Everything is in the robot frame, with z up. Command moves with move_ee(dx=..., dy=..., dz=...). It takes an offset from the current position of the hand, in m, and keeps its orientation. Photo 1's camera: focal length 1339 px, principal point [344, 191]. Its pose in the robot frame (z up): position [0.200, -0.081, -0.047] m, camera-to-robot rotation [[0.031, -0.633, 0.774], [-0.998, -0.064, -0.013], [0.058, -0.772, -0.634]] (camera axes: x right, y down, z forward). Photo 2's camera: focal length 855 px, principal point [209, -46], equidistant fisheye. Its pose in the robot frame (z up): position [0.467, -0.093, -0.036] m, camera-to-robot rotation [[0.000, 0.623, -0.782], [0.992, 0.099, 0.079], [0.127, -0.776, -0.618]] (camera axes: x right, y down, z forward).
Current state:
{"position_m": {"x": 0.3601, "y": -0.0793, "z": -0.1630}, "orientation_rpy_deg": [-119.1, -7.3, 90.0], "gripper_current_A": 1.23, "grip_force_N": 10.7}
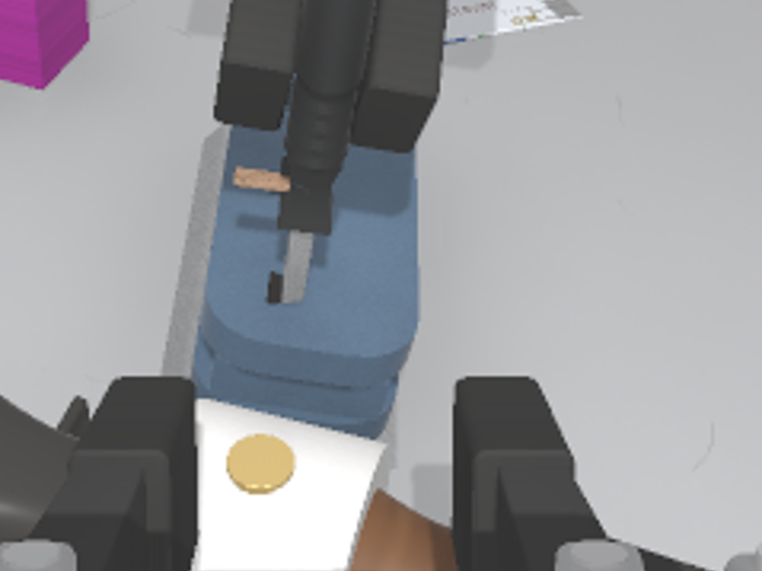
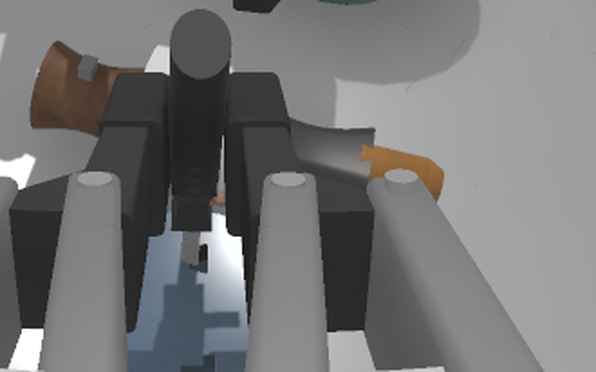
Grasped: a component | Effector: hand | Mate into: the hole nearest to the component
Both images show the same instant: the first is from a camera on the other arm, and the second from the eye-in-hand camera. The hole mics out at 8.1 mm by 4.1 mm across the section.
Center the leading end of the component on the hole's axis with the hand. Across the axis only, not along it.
move_ee(dx=0.0010, dy=0.0020, dz=0.0003)

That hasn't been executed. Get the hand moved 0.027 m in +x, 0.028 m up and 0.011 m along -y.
move_ee(dx=0.0270, dy=-0.0110, dz=0.0280)
